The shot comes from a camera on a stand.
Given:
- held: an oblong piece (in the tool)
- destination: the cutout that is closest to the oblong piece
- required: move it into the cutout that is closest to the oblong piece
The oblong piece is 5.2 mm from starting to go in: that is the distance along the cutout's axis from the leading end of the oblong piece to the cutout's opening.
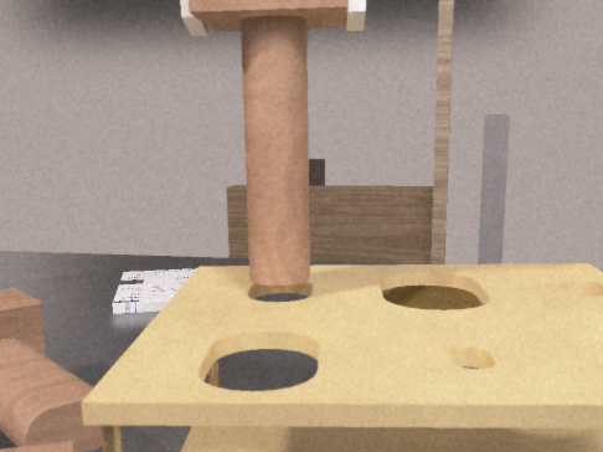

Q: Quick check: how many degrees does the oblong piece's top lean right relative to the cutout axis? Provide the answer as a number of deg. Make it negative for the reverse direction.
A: 0
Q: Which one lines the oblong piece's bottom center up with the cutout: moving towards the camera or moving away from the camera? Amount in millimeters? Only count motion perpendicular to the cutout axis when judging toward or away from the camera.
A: Can't tell exactly from this view: probably between 2 mm towards and 8 mm away. I'd look again from closer, or from another side.
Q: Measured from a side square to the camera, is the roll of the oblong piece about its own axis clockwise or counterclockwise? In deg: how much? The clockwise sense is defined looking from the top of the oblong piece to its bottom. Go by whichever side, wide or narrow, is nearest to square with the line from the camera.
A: Clockwise, 4°
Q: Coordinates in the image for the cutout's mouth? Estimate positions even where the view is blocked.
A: [280, 289]
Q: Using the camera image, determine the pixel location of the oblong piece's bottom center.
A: [280, 277]
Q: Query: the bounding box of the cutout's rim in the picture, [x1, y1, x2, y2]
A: [249, 279, 310, 301]
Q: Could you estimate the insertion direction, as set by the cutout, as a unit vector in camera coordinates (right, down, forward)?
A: [0.02, 0.97, 0.25]
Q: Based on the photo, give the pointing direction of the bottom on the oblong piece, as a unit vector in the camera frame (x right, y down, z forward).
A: [0.02, 0.97, 0.25]
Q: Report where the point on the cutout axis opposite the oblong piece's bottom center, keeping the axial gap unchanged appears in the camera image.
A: [280, 277]
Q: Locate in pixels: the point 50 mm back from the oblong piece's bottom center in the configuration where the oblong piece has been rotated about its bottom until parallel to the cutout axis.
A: [278, 158]
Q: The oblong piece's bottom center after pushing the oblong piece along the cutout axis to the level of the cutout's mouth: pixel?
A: [281, 289]
